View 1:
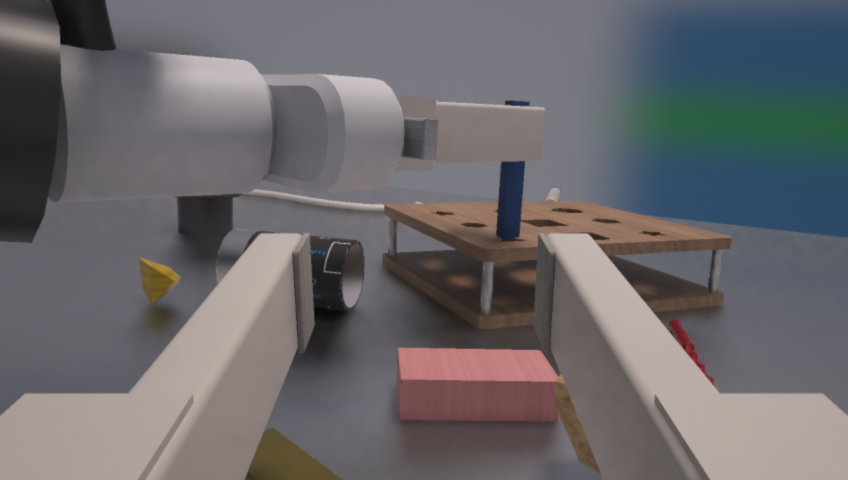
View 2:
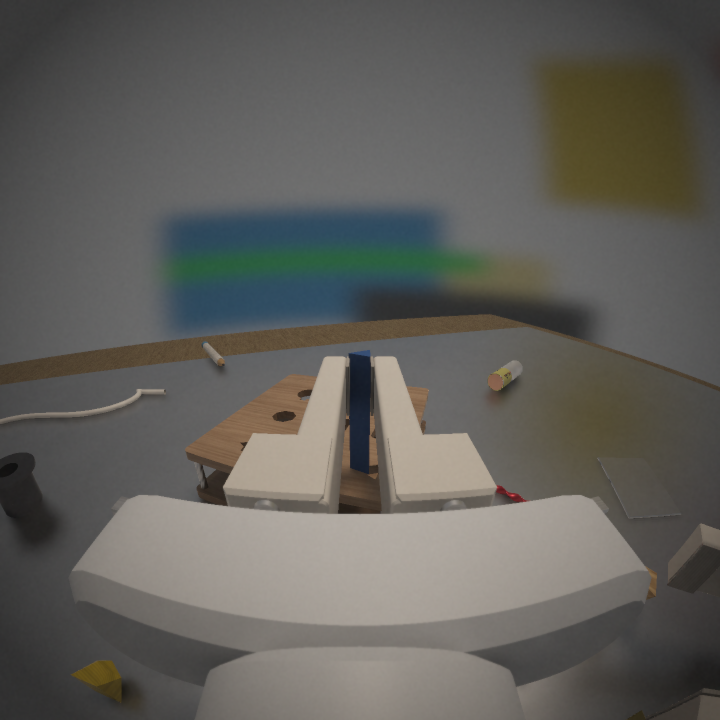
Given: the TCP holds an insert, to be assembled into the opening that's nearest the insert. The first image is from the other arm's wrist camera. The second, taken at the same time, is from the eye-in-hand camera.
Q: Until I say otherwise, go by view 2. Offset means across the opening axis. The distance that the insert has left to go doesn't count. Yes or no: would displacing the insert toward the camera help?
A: Yes

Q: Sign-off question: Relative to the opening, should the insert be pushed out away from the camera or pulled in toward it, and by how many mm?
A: In toward the camera, 1.4 mm

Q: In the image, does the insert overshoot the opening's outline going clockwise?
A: No.

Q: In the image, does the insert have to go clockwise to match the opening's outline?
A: Yes.

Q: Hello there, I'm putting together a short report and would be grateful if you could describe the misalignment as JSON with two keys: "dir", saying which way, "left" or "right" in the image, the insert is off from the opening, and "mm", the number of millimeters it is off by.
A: {"dir": "left", "mm": 4.5}

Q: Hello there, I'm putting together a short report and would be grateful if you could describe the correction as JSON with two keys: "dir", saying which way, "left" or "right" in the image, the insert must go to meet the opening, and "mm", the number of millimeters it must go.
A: {"dir": "right", "mm": 4.5}
